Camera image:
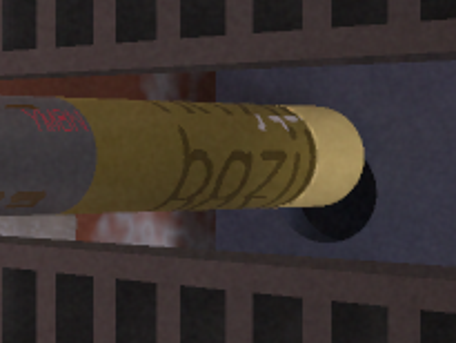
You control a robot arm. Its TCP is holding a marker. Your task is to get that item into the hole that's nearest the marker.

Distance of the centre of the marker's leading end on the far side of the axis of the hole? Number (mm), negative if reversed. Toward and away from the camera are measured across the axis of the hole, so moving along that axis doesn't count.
0.4

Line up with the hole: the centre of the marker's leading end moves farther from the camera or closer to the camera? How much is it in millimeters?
Closer, 0.4 mm

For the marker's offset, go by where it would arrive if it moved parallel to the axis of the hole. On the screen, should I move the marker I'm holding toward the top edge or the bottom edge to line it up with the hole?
bottom

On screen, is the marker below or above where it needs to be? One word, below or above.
above

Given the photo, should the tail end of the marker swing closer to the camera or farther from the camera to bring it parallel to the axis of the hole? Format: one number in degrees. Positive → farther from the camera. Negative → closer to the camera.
0

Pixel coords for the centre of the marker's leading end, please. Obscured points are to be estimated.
(317, 156)

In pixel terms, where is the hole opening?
(324, 191)

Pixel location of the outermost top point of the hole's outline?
(322, 139)

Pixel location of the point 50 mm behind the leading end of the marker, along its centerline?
(119, 156)

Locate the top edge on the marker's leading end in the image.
(315, 112)

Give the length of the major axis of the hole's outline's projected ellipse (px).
104 px

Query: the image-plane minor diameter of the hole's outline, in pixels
99 px

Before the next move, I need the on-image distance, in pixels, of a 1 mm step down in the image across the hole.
6.2

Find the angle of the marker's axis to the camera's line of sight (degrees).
30°

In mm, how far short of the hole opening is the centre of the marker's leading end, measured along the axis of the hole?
1.1 mm

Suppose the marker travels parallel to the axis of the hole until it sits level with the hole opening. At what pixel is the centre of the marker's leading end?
(321, 156)

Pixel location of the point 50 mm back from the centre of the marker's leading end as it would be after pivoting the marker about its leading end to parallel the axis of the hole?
(119, 158)
